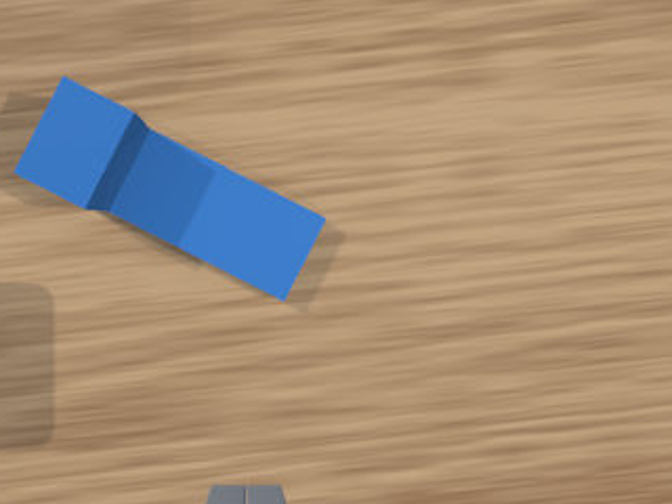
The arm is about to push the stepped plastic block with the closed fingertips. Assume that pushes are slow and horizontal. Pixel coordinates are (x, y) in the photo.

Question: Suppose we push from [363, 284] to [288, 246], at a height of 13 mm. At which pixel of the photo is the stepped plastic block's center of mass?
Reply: [149, 180]

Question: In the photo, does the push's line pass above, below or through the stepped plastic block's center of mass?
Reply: Through it

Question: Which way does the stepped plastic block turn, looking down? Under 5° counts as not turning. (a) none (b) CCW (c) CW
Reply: a
